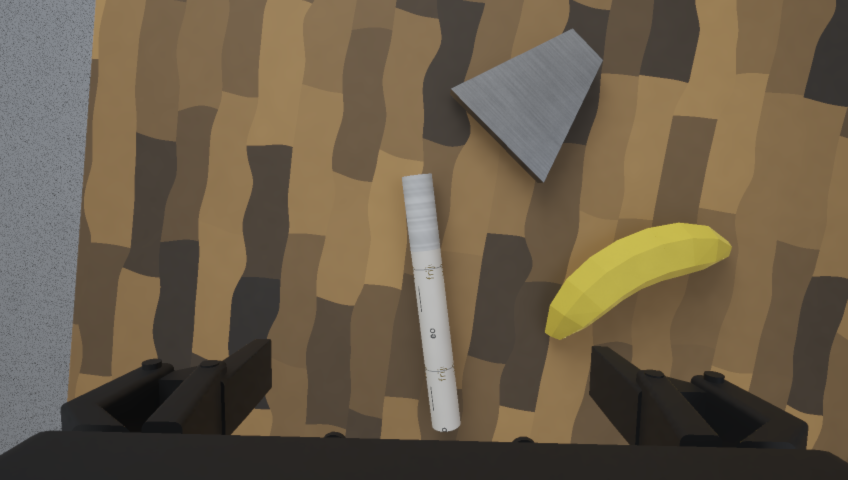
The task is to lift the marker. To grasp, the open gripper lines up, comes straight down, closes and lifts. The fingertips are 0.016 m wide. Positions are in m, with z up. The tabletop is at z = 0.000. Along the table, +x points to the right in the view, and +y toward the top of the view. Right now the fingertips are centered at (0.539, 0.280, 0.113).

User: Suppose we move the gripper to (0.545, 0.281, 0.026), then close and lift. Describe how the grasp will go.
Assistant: The fingers miss it, and close on air.

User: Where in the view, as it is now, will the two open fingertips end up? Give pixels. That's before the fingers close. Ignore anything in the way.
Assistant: (341, 300) and (543, 304)

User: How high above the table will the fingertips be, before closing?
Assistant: 0.026 m

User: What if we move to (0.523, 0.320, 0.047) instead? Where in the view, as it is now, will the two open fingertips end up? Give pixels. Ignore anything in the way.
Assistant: (285, 226) and (510, 230)

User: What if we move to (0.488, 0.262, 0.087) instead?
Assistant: (165, 383) and (430, 389)
